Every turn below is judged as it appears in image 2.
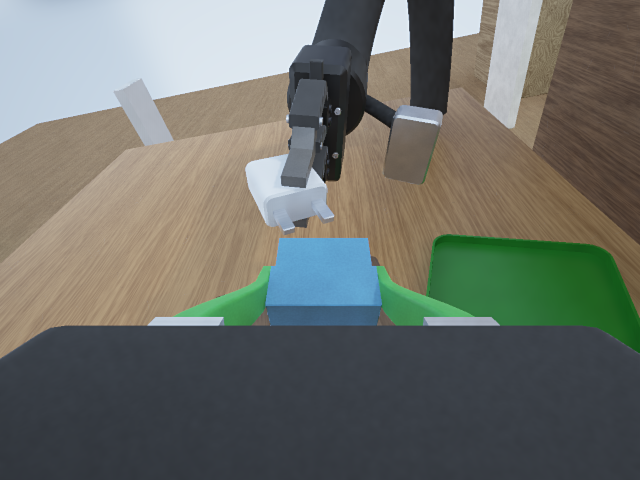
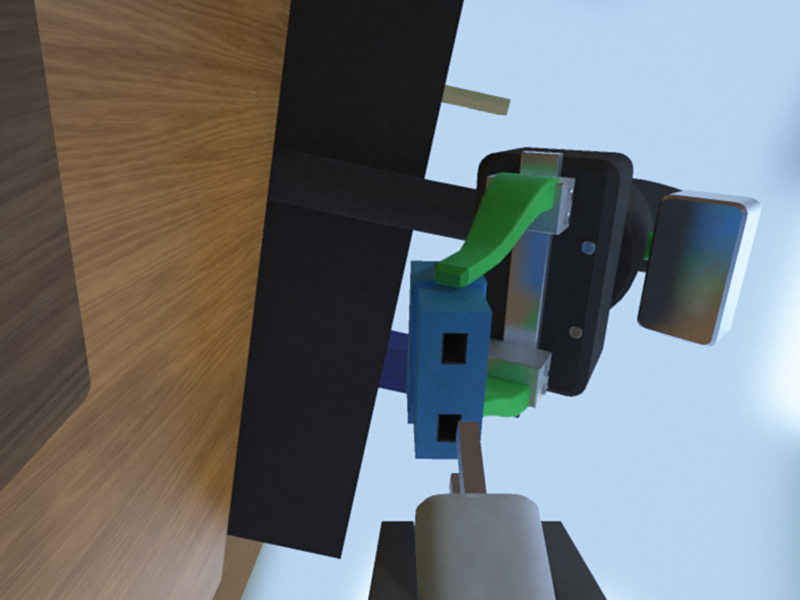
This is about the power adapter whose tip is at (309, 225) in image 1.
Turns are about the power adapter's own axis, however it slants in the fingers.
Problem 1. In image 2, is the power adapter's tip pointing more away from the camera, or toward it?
Away
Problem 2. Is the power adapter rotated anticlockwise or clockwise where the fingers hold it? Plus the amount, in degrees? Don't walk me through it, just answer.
0°
